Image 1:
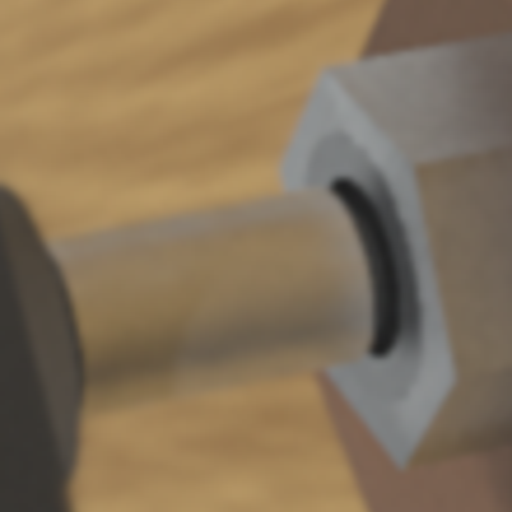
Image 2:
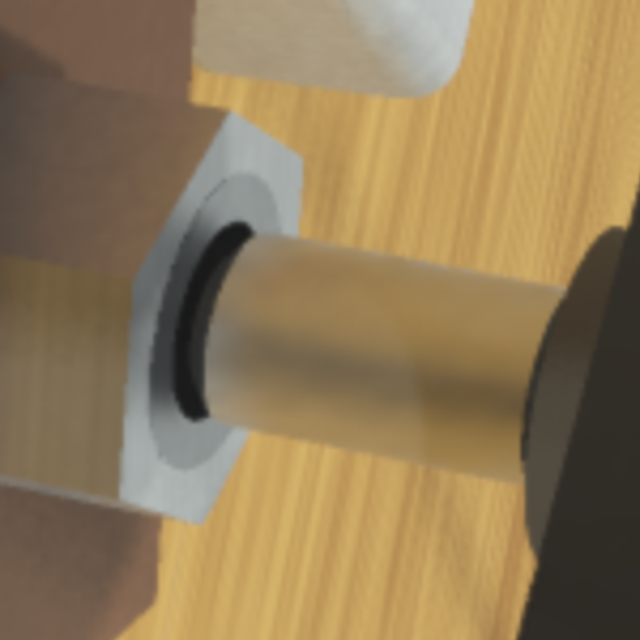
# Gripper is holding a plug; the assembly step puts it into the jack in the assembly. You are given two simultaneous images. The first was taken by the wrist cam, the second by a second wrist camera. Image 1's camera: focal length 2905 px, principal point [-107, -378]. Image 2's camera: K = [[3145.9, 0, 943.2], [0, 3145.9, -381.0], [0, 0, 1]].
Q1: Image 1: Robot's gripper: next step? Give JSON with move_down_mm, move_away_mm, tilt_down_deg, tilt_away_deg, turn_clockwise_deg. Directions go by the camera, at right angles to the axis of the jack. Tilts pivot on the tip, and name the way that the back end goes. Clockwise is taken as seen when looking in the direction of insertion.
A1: {"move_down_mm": 0.0, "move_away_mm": 0.0, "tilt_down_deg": 0, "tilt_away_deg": 0, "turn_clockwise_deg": 0}
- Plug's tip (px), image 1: [358, 268]
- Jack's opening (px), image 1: [361, 266]
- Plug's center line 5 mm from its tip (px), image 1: [210, 298]
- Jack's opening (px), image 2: [216, 320]
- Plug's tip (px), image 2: [220, 322]
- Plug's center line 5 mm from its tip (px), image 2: [383, 354]
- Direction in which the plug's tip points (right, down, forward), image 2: [-0.97, -0.14, 0.20]
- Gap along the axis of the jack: 0 mm
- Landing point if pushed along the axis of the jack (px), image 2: [215, 321]
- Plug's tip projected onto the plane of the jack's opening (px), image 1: [362, 267]
